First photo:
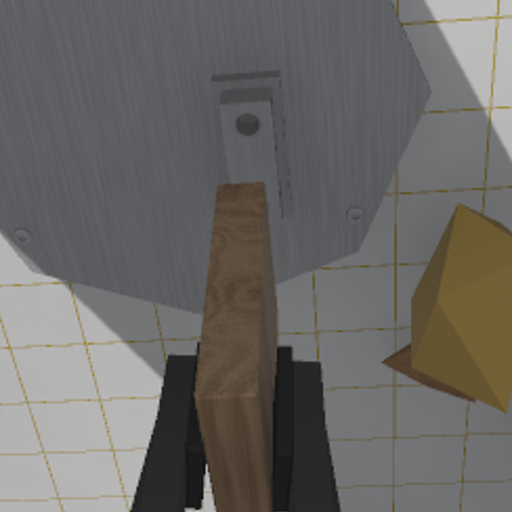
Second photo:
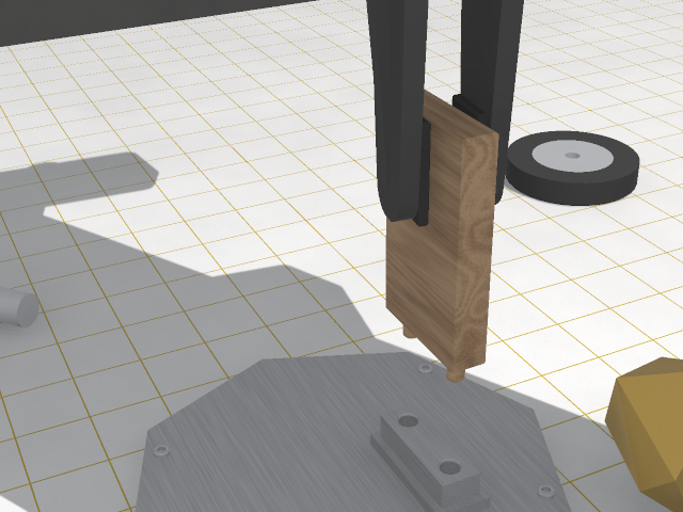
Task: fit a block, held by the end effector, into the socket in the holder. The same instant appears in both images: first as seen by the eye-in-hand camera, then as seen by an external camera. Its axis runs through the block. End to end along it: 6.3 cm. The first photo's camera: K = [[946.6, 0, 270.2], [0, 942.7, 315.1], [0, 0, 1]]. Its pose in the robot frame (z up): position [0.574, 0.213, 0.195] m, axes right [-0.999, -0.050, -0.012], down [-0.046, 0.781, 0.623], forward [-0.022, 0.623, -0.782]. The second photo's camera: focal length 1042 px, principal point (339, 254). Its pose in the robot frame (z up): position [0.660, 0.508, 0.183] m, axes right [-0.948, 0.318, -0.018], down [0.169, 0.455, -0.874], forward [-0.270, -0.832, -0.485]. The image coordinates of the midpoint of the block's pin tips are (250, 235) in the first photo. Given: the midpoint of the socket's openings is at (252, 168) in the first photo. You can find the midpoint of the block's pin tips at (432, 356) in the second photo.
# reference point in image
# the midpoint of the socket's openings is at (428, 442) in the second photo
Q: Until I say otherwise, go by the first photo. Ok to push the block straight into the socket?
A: Yes. It's lined up and straight, so slide it straight in.

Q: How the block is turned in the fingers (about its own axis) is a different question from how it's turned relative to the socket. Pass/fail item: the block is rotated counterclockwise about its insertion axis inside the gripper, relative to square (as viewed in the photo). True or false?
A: True
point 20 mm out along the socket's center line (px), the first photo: (249, 217)
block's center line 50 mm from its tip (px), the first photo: (241, 413)
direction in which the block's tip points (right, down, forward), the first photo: [0.01, -0.62, 0.78]
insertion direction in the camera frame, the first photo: [0.01, -0.62, 0.78]
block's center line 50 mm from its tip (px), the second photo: (438, 166)
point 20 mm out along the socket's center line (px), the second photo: (430, 377)
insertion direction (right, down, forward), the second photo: [0.02, 0.87, 0.48]
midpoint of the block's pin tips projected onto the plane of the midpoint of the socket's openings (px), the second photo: (429, 442)
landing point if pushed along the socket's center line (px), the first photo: (253, 168)
